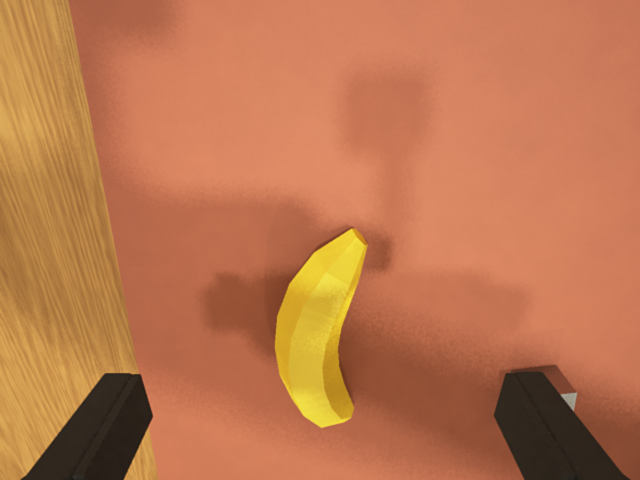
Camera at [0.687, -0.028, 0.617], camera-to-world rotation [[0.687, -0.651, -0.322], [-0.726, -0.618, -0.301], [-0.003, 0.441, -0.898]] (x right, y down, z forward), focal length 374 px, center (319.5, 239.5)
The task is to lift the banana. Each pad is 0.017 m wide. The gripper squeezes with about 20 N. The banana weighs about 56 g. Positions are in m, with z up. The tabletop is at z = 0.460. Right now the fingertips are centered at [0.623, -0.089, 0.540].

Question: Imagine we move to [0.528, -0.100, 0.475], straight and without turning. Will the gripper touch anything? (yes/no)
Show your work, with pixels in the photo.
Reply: Path of the gripper's tip: [322, 394] to [214, 398]
Height above the table: 0.080 m to 0.015 m
After 0.096 m, a finger hits the banana at [329, 403].
Answer: yes

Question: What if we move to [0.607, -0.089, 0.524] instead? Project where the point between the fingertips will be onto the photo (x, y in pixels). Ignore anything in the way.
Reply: [290, 381]

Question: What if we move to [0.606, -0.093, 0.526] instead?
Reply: [294, 395]

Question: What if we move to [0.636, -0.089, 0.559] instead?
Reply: [360, 433]
